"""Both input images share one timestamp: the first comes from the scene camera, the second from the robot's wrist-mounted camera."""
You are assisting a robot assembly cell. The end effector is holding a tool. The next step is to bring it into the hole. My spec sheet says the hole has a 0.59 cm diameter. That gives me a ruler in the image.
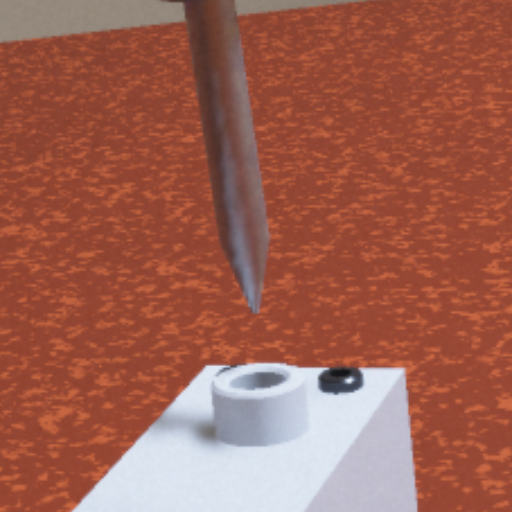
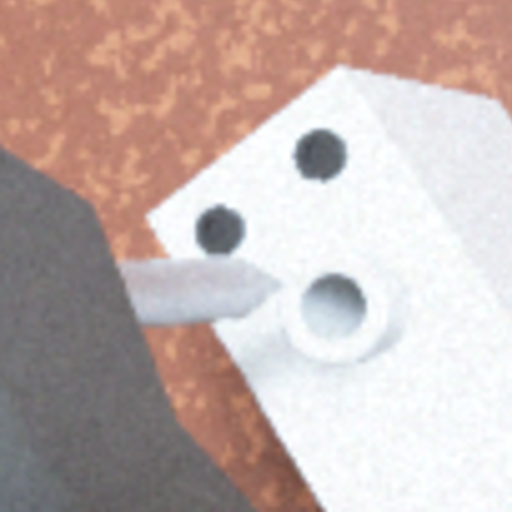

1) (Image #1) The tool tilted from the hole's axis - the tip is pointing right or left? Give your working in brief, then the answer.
Tip at [255, 312]
30 mm back along its center line: [212, 27]
If it were straight, that would be at [225, 26]
The difference has a component of 12.9 px left
At about 10.03 px/mm, that's 12.9 / 10.03 = 1.3 mm
Its rear end leans asin(1.3 / 30) = 2° that way, so its tip points right
Answer: right
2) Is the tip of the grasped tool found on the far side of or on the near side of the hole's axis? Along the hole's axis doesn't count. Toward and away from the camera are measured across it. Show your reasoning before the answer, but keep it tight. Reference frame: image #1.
Image #1: tip at [255, 312], hole at [257, 378]
Image #2: tip at [279, 284], hole at [330, 307]
Let g be the gap along the axis, d the offset away from image #1's camera, and s the offset to the right in image #1
s ≈ 0.5 mm
In image #1 it looks 6.6 mm out along the axis: 0.94 g + 0.33 d = 6.6
In image #2 it looks -2.1 mm across the axis (down is positive): -0.63 d - 0.78 s = -2.1
Solving: g = 6.1 mm, d = 2.7 mm
Answer: far side
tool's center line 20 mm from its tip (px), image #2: [154, 294]
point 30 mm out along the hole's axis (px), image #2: [159, 314]
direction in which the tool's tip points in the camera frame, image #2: [0.65, -0.09, 0.76]
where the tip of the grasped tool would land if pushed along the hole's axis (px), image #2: [309, 283]
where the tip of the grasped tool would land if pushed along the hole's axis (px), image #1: [261, 368]
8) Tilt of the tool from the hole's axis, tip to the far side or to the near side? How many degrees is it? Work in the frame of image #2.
near side, 2°
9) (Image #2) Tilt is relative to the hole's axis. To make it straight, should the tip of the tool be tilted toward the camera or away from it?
The tip should be tilted 2° away from the camera.
